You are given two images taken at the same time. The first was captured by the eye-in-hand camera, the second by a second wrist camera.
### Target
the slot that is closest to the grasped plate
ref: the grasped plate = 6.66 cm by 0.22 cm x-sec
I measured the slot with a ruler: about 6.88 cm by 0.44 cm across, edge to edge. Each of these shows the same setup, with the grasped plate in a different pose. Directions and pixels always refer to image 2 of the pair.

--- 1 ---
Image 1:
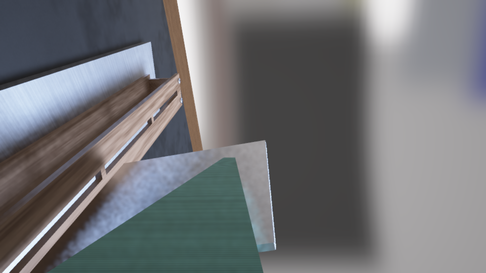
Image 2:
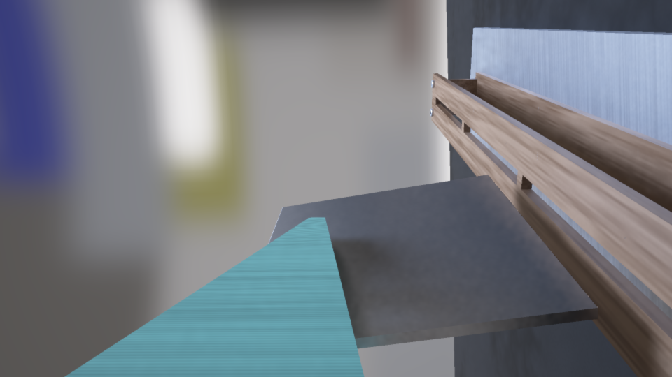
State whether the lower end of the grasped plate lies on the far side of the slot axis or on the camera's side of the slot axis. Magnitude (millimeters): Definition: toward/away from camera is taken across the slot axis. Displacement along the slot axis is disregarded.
Far side, 8 mm

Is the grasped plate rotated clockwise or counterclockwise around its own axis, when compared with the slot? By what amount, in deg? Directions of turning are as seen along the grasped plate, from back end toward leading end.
Clockwise, 1°

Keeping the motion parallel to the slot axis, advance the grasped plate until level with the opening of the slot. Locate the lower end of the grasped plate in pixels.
[561, 224]

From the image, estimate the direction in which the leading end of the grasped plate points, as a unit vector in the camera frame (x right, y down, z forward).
[0.98, -0.16, -0.10]

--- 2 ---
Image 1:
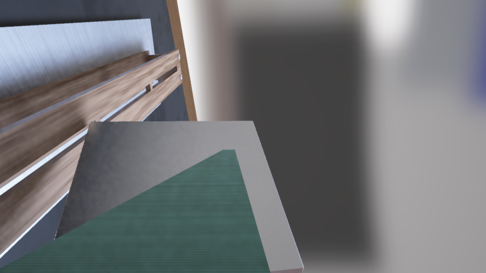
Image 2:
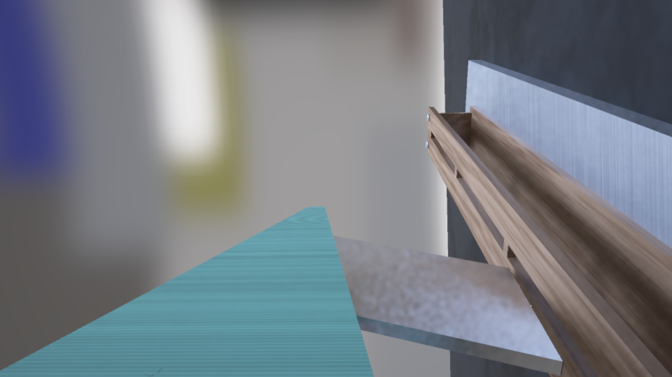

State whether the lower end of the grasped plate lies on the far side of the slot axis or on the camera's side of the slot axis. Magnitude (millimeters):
Camera's side, 7 mm

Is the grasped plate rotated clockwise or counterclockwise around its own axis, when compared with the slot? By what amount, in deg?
Counterclockwise, 17°

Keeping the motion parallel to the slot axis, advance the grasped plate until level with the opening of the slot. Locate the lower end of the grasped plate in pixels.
[565, 304]

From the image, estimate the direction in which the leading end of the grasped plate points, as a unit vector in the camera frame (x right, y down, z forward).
[0.96, 0.15, -0.24]

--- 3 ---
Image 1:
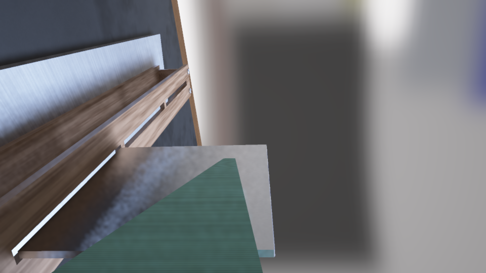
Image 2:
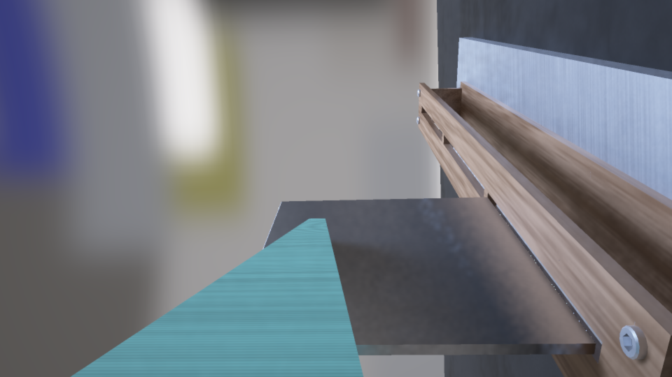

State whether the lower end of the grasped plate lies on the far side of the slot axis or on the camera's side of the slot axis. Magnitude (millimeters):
0 mm

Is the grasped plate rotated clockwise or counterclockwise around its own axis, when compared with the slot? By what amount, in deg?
0°

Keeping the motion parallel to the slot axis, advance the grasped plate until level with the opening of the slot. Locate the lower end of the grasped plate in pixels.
[526, 253]

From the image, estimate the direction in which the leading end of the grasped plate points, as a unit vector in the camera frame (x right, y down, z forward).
[1.00, -0.02, -0.05]

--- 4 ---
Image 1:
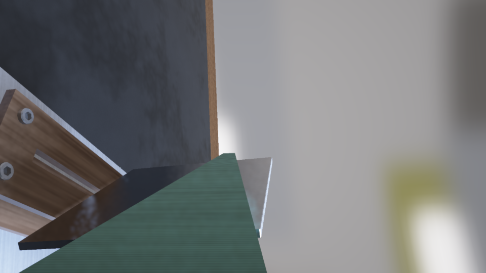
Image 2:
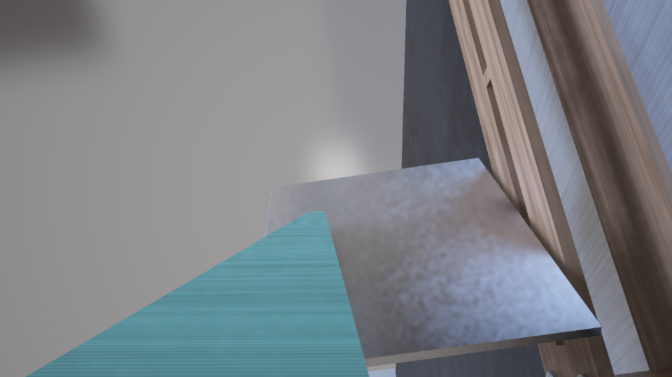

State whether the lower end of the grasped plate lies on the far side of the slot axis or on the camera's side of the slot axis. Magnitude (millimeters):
Camera's side, 5 mm

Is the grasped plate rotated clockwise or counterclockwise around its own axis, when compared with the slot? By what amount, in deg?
Counterclockwise, 40°

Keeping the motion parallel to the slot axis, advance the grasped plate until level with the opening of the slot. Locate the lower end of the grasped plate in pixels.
[533, 222]

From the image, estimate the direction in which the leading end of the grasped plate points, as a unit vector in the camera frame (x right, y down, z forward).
[0.99, -0.14, -0.02]

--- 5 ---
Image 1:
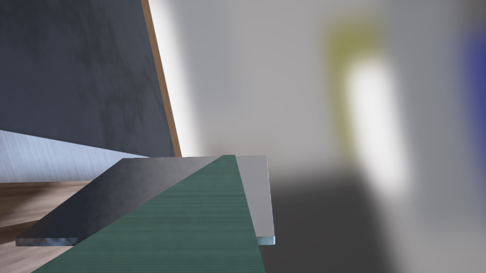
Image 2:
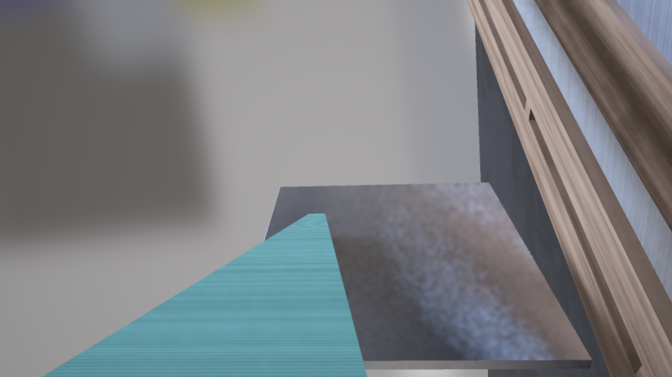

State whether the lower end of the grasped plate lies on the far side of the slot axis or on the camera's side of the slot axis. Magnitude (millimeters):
Far side, 6 mm

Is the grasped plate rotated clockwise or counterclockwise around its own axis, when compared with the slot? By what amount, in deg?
Counterclockwise, 20°

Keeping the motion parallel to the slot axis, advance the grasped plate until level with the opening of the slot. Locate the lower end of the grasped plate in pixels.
[567, 246]

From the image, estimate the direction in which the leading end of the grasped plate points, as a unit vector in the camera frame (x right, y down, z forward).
[1.00, -0.02, -0.05]
